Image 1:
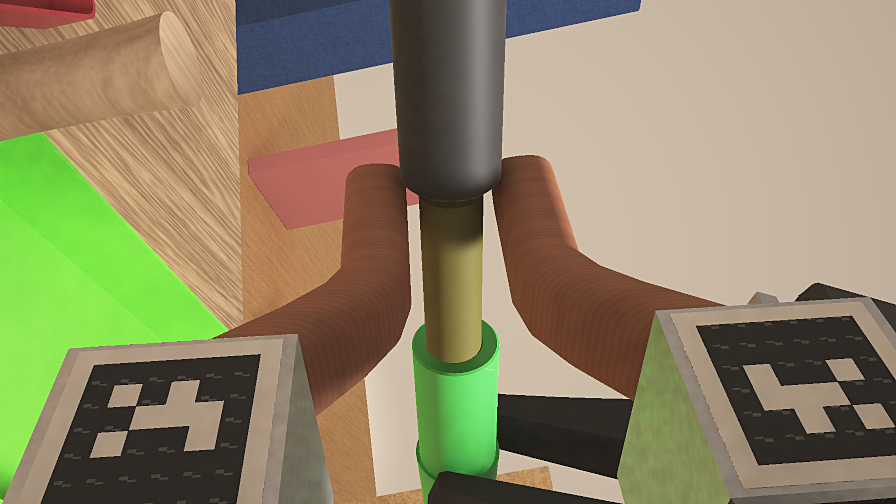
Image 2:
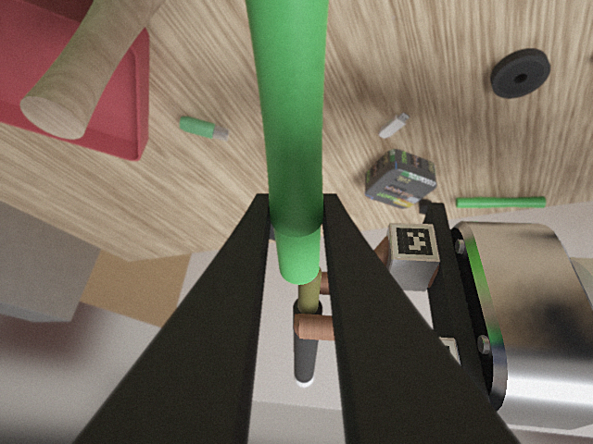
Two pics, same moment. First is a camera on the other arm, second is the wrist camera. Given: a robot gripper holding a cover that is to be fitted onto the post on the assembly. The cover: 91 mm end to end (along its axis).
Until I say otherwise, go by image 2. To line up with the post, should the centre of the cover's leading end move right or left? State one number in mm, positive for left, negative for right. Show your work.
Leading end at (299, 267), post at (310, 269)
Gap along the axis ≈ 1.4 mm
Pushed straight on, it lands at (299, 269)
Its miss has a component of 11.0 px left
Scale that way ≈ 3.18 px/mm
Offset = 11.0 / 3.18 = 3.5 mm
Answer: -3.5
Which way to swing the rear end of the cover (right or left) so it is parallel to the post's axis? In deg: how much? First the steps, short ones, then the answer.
Leading end at (299, 267)
50 mm back along its center line: (293, 134)
If it were straight, that would be at (300, 133)
The difference has a component of 7.5 px left
At about 5.07 px/mm, that's 7.5 / 5.07 = 1.5 mm
Its rear end leans asin(1.5 / 50) = 2° that way, so its leading end points right
Answer: right, 2 deg
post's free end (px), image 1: (453, 352)
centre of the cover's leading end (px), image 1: (455, 341)
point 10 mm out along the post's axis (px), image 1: (454, 401)
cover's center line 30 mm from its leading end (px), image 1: (458, 467)
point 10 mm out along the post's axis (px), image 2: (311, 251)
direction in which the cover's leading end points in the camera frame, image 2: [0.03, 0.63, 0.78]
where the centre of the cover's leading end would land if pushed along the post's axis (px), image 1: (455, 334)
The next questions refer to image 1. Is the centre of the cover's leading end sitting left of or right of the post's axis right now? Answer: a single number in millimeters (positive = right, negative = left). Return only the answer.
0.3
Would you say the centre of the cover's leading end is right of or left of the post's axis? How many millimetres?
right, 0.3 mm
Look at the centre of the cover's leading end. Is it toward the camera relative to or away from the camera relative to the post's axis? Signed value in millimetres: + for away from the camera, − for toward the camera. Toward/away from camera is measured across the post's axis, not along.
3.4
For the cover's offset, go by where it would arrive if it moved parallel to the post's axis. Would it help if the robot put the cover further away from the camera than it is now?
No
